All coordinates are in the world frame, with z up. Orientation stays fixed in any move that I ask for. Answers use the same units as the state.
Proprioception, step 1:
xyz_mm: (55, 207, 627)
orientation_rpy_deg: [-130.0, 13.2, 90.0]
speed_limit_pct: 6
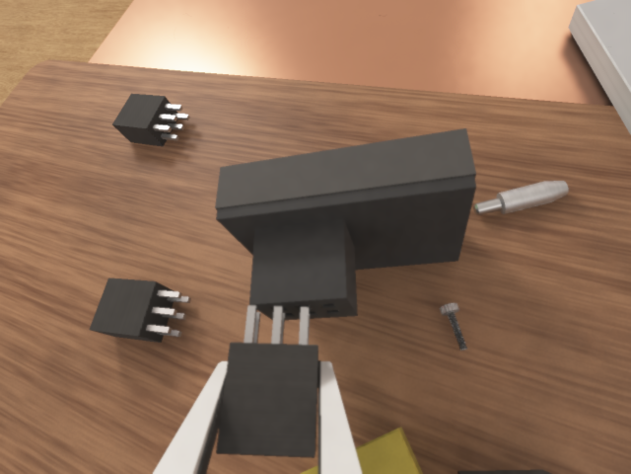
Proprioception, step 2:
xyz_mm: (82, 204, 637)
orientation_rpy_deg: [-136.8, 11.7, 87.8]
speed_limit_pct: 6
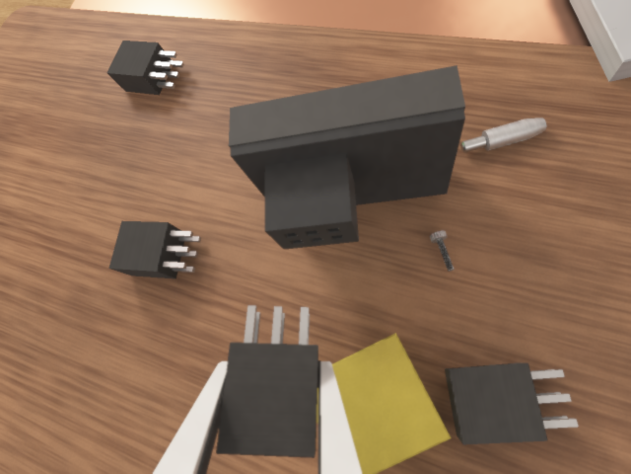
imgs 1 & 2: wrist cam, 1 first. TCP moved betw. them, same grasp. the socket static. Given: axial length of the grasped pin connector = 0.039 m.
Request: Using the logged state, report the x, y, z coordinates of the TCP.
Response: (82, 204, 637)
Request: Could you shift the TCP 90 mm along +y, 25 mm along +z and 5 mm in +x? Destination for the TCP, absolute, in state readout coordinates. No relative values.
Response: (87, 294, 662)
